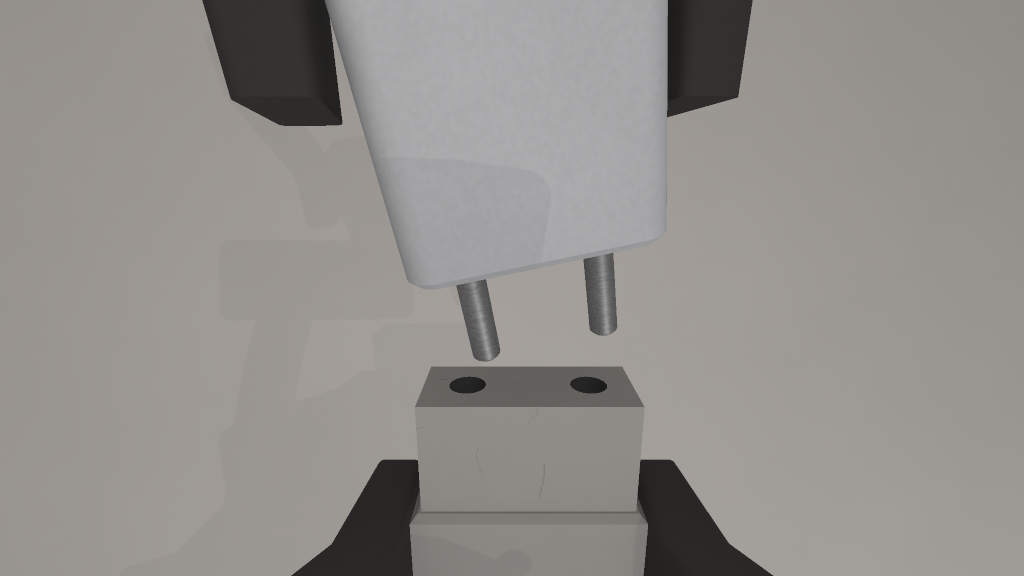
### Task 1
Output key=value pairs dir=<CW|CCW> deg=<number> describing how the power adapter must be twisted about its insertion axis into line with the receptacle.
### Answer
dir=CW deg=8
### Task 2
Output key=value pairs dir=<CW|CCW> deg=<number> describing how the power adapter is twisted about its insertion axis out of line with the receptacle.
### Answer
dir=CCW deg=8
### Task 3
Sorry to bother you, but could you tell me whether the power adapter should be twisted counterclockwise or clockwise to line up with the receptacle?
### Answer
Clockwise
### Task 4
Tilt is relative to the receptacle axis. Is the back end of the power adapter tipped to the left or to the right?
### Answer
left
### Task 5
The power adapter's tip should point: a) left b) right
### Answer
a
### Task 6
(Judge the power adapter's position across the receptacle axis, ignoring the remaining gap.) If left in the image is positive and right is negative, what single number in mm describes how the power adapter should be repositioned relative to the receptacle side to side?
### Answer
+2.7 mm
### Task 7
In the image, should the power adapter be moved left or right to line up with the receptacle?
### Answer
Left
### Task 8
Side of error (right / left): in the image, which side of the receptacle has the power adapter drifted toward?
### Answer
Right
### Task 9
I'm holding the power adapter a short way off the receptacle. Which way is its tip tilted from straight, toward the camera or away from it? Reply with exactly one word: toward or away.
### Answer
away
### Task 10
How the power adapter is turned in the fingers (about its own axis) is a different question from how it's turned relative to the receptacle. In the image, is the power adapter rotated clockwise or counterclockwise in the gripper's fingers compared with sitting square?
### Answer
clockwise
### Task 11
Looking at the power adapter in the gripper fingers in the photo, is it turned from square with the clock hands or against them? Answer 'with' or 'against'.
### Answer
with
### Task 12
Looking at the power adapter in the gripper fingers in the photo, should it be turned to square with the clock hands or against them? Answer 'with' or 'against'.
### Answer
against
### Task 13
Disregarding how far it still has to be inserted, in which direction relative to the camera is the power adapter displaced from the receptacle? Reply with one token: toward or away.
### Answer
away
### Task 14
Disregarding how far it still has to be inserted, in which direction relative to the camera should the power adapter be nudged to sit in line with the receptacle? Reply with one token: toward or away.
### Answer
toward
